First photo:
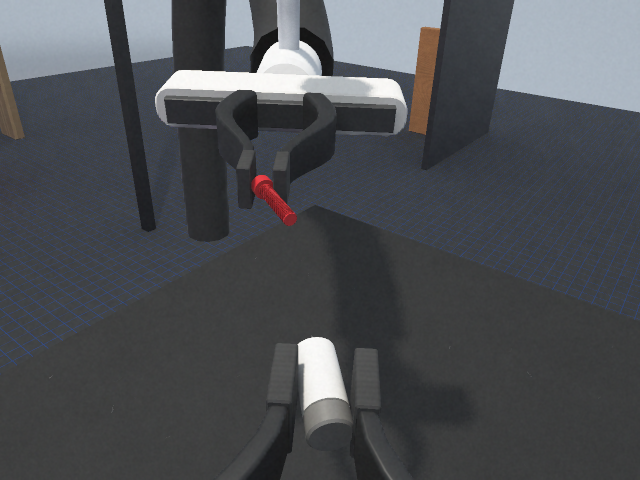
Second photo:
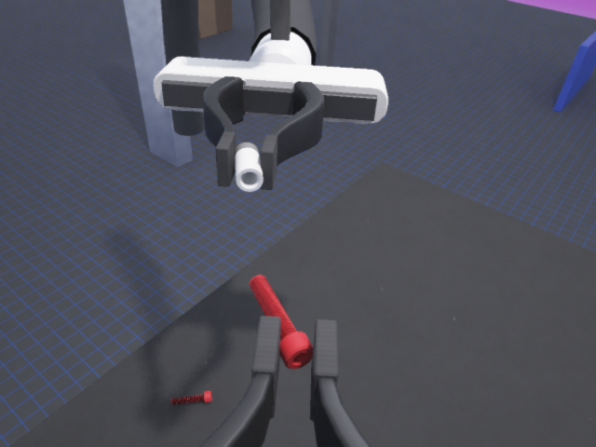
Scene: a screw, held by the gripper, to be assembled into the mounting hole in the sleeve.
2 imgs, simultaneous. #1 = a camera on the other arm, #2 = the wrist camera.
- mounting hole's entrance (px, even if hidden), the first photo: (313, 352)
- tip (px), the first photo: (290, 219)
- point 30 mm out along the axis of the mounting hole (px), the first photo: (299, 285)
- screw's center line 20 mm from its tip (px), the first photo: (271, 197)
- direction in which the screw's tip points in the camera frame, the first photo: [0.45, 0.50, -0.74]
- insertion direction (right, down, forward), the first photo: [0.17, 0.56, -0.81]
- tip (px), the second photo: (257, 281)
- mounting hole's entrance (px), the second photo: (249, 180)
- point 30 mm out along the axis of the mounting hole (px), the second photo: (254, 217)
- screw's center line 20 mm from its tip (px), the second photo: (281, 324)
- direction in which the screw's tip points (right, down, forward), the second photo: [-0.42, -0.55, 0.72]
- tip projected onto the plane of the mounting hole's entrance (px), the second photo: (246, 177)
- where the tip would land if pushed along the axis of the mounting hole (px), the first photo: (319, 349)

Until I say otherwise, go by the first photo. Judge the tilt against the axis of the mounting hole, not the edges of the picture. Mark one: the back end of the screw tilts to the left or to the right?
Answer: left

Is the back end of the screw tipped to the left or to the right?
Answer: left

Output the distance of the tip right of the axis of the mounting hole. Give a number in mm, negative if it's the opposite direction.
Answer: 1.8

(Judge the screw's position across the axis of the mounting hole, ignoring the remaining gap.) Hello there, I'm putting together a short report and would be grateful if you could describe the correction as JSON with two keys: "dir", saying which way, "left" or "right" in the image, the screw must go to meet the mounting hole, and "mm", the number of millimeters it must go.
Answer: {"dir": "left", "mm": 1.8}
